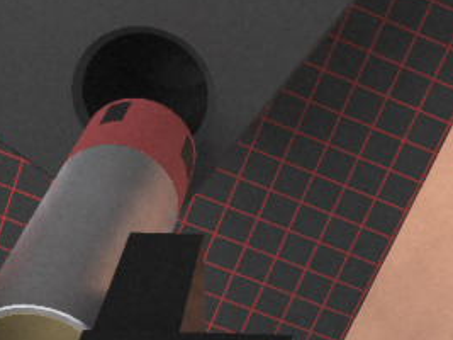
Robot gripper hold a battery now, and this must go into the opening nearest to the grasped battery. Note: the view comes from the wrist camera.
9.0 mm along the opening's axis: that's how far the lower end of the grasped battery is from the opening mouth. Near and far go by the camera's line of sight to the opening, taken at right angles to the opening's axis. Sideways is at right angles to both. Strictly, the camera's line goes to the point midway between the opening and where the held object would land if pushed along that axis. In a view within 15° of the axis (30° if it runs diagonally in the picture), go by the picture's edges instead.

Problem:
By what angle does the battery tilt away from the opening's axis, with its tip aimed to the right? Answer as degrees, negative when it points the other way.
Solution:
0

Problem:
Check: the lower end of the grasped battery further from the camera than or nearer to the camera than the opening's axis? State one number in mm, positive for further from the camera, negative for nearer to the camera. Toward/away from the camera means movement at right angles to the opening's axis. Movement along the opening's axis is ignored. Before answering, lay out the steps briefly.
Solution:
Tip at [139, 150], opening at [144, 97]
Gap along the axis ≈ 9.0 mm
Pushed straight in, it lands at [147, 132]
Its miss has a component of 29.8 px further from the camera
Scale that way ≈ 5.55 px/mm
Offset = 29.8 / 5.55 = 5.4 mm
Answer: 5.4

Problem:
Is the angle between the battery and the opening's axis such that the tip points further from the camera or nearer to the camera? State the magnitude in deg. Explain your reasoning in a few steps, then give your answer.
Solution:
Tip at [139, 150]
50 mm back along its center line: [67, 308]
If it were straight, that would be at [76, 296]
The difference has a component of 15.0 px further from the camera
At about 7.1 px/mm, that's 15.0 / 7.1 = 2.1 mm
Its rear end leans asin(2.1 / 50) = 2° that way, so its tip points nearer to the camera
Answer: nearer, 2°

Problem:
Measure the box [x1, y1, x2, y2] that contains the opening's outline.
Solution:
[80, 35, 207, 156]

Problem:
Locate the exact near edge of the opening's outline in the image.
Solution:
[169, 42]

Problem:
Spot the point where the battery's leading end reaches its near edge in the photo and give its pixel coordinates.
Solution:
[161, 103]

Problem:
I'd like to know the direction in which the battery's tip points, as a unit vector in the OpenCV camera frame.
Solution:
[0.01, -0.47, 0.88]

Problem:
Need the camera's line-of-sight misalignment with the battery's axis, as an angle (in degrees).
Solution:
25°

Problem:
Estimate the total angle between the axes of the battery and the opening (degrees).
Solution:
2°
